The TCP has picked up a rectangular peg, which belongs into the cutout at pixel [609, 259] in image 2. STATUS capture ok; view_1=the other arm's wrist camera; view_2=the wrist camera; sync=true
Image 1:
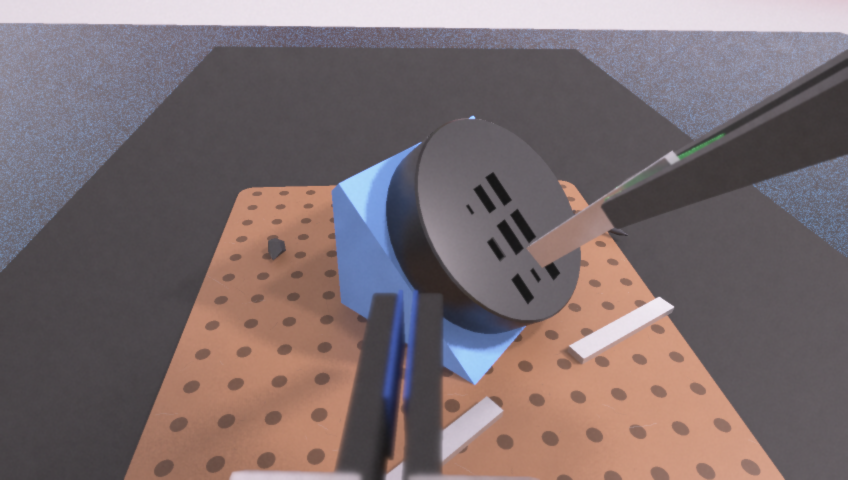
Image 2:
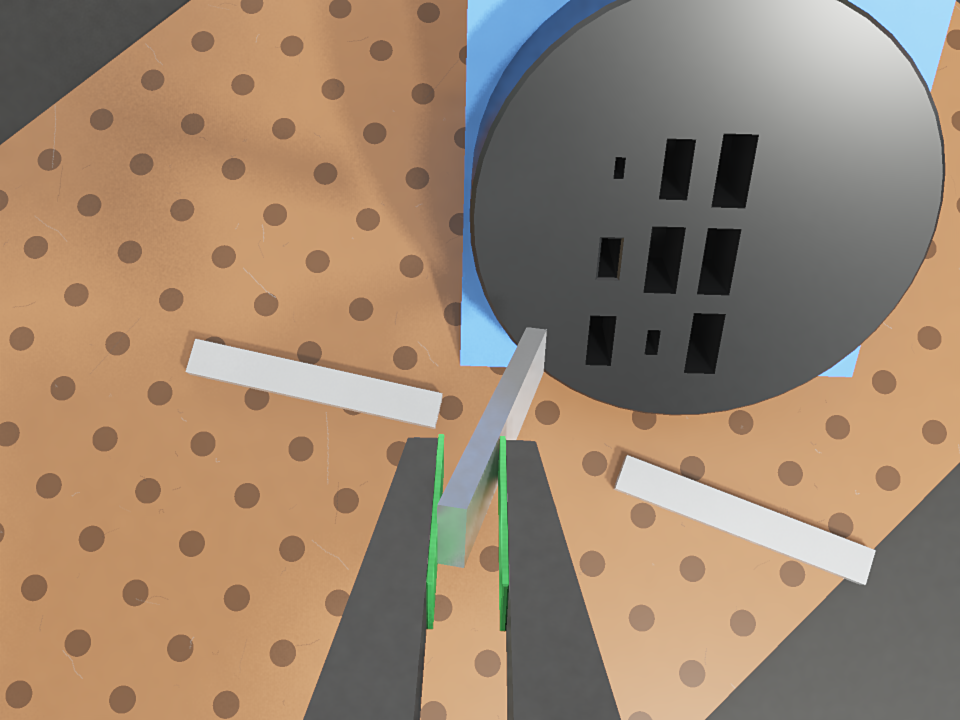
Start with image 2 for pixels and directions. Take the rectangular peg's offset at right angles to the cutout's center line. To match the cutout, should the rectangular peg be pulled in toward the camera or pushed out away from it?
Pulled in

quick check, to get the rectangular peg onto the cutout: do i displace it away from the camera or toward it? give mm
toward the camera, 2.1 mm

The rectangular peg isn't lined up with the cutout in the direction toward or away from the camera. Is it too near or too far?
Too far

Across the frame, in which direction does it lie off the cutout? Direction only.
left

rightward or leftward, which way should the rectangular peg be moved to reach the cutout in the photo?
rightward

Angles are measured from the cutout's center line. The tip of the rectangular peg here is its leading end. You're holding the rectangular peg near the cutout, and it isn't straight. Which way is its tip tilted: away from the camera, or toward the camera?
away

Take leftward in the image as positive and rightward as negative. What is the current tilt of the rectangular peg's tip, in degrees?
-10°

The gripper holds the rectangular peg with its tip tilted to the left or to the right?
The tip is tilted to the right.
